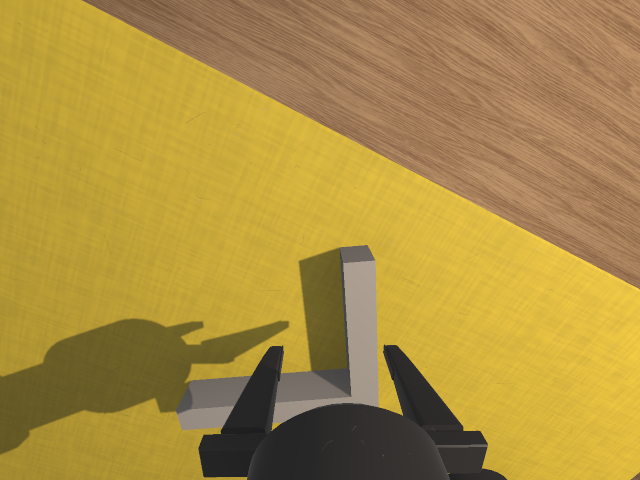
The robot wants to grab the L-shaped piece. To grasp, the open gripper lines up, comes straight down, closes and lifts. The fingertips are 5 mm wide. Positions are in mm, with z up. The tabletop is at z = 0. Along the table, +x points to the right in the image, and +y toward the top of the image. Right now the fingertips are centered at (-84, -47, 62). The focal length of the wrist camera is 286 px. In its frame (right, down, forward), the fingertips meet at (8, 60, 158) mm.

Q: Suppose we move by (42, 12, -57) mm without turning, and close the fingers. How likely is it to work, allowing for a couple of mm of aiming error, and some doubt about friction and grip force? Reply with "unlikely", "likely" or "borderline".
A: unlikely

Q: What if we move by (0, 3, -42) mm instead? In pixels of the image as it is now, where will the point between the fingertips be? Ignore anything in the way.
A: (329, 303)

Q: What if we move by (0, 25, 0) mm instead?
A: (334, 309)

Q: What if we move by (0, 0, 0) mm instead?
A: (333, 349)

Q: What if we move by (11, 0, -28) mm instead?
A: (347, 319)
